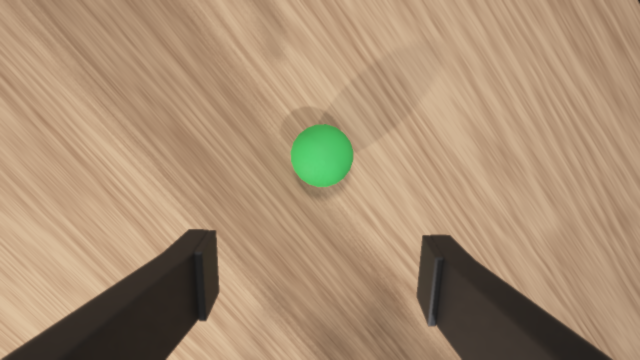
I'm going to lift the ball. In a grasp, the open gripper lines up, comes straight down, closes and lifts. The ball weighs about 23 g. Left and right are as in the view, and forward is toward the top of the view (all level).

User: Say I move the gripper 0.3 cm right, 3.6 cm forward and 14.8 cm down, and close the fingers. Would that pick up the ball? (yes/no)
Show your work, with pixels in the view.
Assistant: Open fingertips: (277, 99) and (374, 101)
Their height above the table: 2.7 cm
Way in: clear.
Between the pads: nothing. They close 0.7 cm to the side of it.
Answer: no

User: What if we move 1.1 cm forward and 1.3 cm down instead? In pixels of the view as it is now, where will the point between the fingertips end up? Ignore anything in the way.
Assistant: (318, 216)

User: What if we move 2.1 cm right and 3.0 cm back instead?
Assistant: (383, 348)
